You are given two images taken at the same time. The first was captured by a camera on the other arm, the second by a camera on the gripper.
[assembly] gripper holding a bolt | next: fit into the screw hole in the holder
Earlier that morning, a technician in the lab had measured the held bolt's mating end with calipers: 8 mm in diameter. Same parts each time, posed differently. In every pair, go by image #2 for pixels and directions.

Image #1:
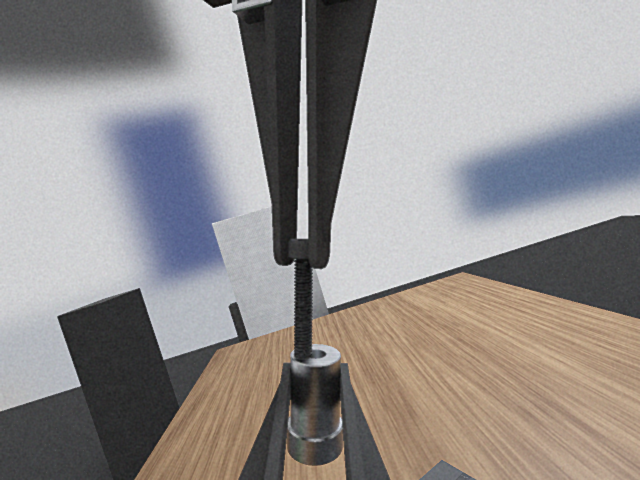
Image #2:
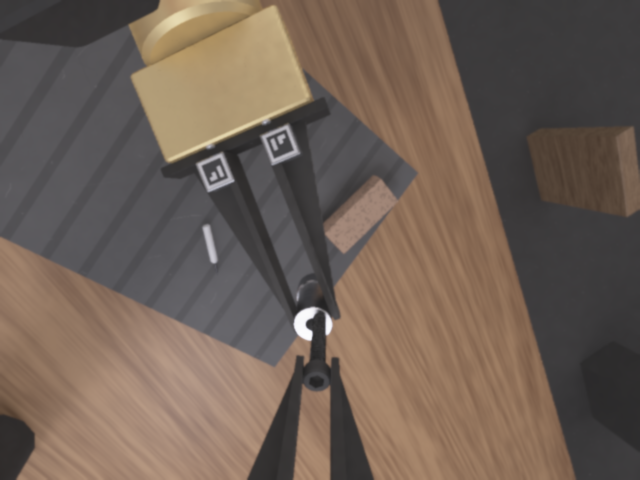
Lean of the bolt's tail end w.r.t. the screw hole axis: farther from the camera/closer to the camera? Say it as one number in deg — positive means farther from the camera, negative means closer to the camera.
0
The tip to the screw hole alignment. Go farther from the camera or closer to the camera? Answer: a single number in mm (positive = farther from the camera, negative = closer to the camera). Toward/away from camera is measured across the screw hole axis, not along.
4.8

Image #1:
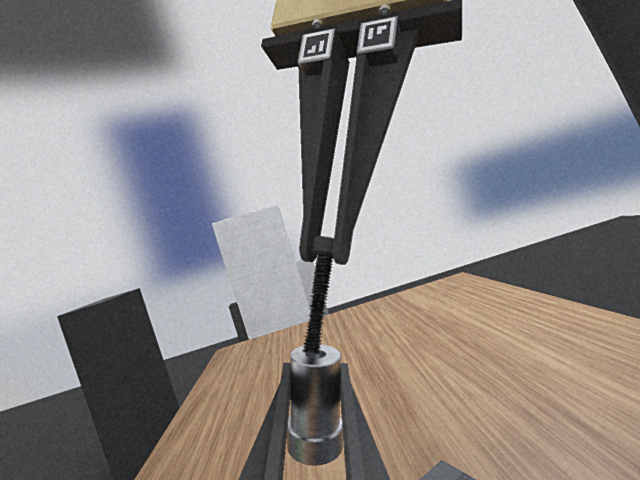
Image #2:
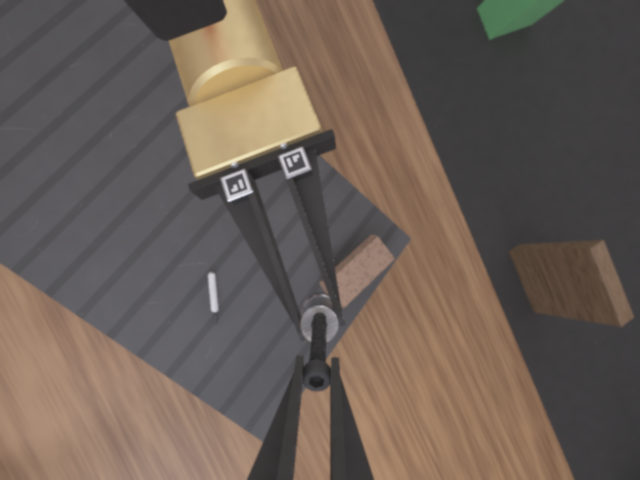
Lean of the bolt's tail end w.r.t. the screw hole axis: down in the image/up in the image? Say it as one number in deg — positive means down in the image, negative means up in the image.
20
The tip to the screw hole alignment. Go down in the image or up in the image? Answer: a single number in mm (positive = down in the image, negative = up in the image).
4.4
